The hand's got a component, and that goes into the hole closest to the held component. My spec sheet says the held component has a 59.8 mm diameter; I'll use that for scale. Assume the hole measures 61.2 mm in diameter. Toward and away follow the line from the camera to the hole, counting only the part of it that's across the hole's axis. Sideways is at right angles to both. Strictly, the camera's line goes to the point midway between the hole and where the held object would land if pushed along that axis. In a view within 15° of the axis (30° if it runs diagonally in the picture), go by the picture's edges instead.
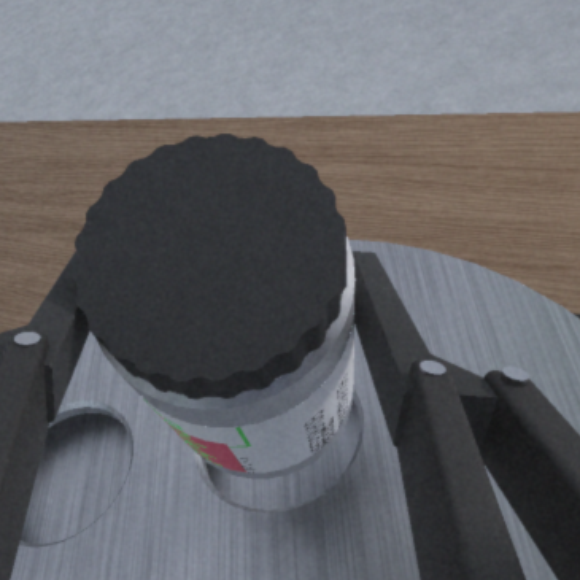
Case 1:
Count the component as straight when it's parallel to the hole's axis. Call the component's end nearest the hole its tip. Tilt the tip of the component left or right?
Right

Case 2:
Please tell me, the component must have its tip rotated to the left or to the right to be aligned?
To the right.

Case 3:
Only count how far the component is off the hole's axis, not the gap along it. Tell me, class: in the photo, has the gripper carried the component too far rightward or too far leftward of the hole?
It has carried it too far rightward.

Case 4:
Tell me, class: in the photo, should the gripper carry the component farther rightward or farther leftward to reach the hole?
It should carry it farther leftward.

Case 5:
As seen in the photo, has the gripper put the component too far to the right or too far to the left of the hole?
It has put it too far to the right.

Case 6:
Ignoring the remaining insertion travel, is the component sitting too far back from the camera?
No.

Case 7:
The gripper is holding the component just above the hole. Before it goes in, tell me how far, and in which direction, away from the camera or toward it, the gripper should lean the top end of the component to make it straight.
21 degrees, away from the camera

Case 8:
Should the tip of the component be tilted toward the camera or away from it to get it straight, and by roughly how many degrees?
Toward the camera, 21°

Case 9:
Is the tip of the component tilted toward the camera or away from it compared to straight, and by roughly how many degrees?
Away from the camera, 21°
